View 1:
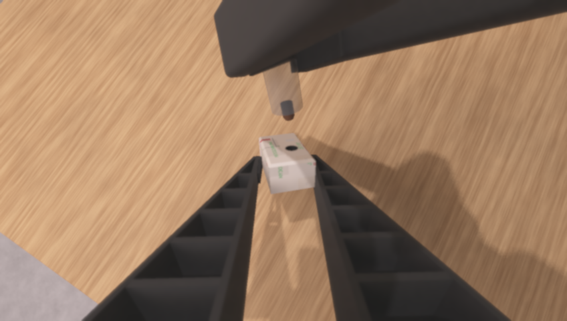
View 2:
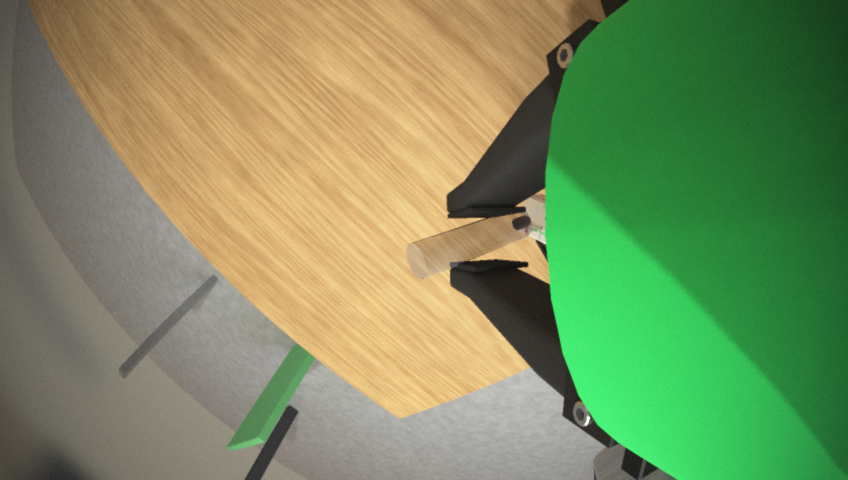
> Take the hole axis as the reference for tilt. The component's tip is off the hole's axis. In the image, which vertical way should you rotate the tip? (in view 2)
Down

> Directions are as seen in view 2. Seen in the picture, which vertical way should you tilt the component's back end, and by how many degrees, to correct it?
Up, 12°

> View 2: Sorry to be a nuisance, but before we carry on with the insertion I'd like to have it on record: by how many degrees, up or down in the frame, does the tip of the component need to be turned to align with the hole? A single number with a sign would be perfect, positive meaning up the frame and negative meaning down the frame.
-12°

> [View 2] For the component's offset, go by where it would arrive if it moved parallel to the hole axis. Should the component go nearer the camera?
Yes

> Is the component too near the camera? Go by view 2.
No

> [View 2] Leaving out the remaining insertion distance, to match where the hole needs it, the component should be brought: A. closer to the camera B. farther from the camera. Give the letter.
A
